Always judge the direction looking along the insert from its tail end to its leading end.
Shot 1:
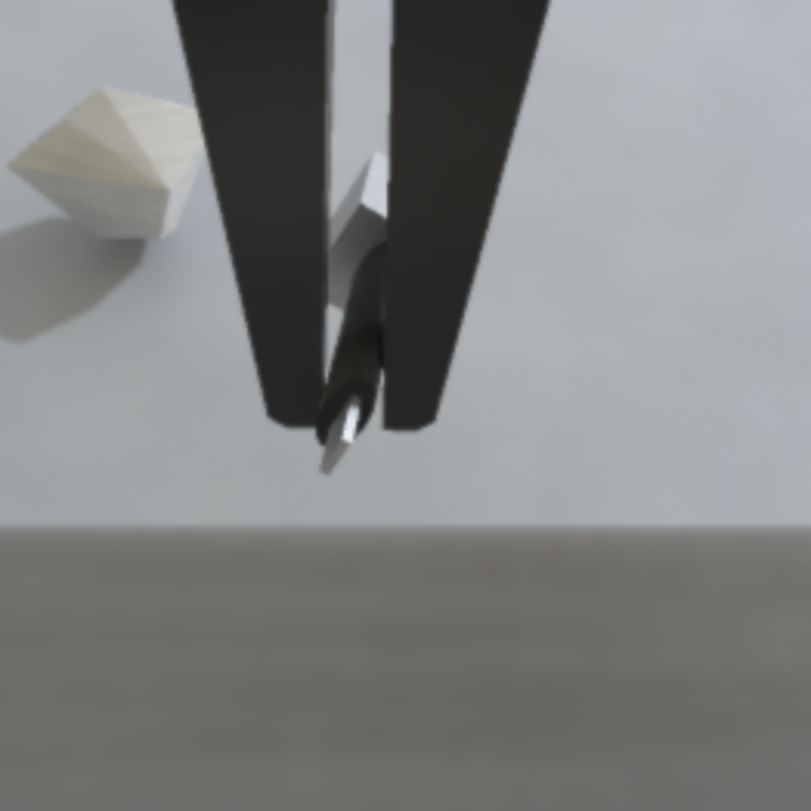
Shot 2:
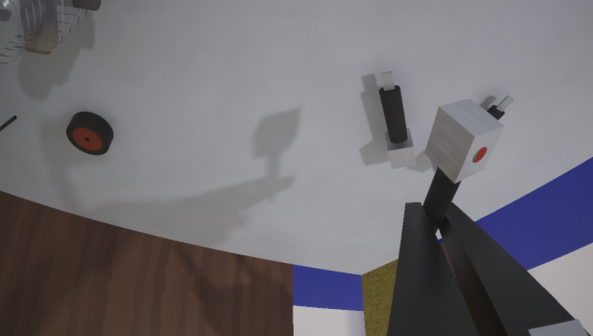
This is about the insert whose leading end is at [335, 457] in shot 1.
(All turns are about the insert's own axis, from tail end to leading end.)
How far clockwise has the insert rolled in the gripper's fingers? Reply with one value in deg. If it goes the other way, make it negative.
-30

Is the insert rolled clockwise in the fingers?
no
